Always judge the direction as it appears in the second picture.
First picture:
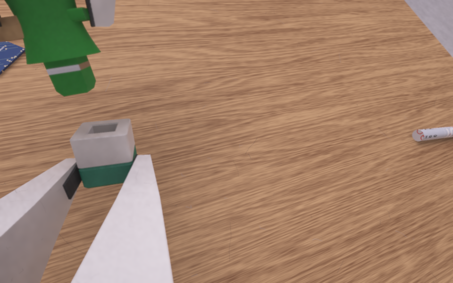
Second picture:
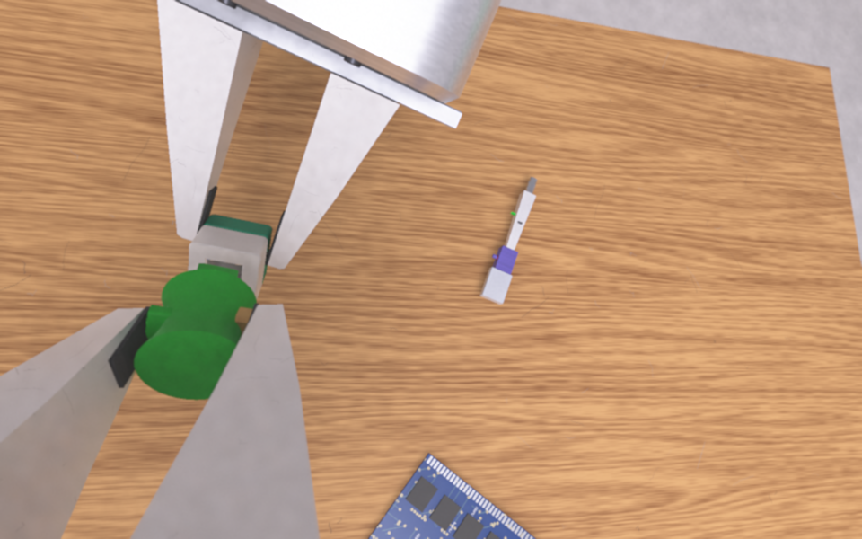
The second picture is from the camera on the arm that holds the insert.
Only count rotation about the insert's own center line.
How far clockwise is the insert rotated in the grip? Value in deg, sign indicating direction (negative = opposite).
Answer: 20
